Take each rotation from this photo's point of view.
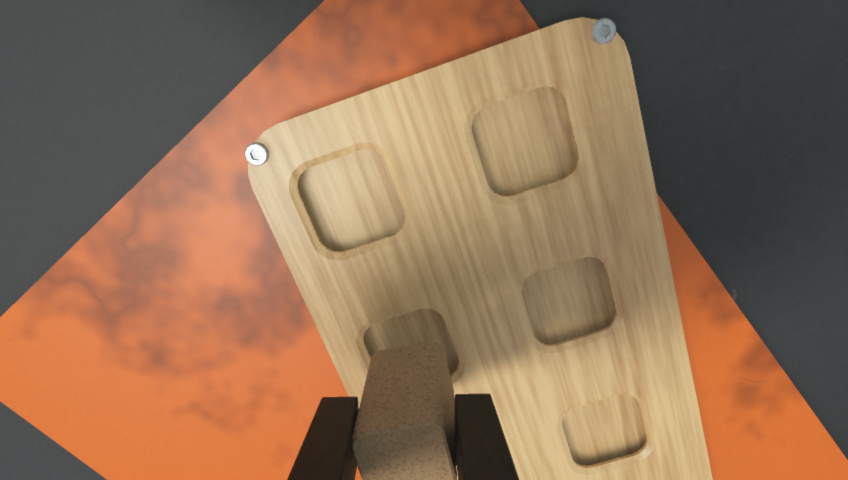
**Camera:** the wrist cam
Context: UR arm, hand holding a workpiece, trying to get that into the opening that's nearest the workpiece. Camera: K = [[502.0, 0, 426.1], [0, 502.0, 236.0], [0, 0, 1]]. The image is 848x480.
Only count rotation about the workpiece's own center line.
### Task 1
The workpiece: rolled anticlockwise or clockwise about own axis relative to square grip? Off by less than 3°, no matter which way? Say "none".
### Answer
Anticlockwise
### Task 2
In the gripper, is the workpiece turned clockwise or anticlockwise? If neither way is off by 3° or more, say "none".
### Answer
Anticlockwise
